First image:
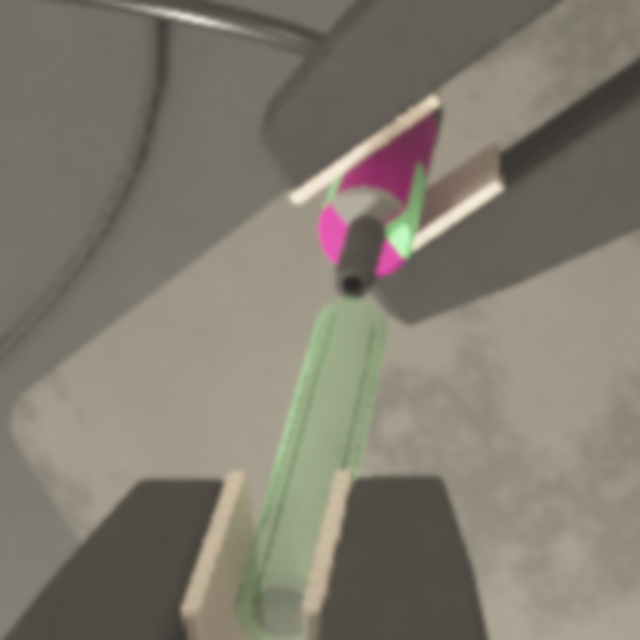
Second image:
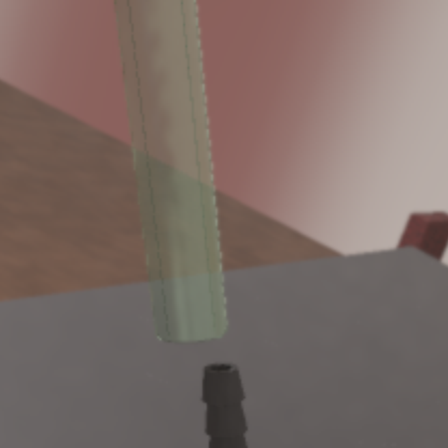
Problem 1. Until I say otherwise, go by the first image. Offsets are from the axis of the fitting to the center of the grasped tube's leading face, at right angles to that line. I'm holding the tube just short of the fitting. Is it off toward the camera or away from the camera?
It's off away from the camera.
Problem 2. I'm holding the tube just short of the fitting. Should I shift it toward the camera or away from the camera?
I should shift it toward the camera.
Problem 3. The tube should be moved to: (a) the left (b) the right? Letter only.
a
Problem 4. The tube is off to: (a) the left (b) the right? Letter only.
b
